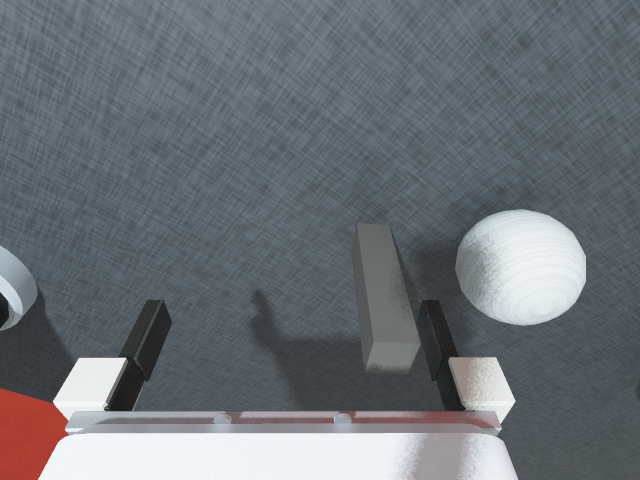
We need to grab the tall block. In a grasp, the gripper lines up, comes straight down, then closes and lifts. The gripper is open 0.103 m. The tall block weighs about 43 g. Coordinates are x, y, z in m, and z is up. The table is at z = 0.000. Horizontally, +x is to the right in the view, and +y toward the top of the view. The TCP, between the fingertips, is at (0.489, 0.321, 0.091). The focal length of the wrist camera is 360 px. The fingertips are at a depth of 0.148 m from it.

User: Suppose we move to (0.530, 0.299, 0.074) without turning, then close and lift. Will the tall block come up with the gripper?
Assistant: Yes

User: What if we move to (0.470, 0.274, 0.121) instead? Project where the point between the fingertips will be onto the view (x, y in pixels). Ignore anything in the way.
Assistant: (251, 437)

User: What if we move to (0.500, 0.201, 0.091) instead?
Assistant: (320, 441)

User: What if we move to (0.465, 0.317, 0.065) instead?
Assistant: (248, 274)

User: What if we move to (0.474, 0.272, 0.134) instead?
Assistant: (258, 474)

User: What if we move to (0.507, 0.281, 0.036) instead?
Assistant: (331, 284)

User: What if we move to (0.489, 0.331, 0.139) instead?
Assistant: (283, 415)
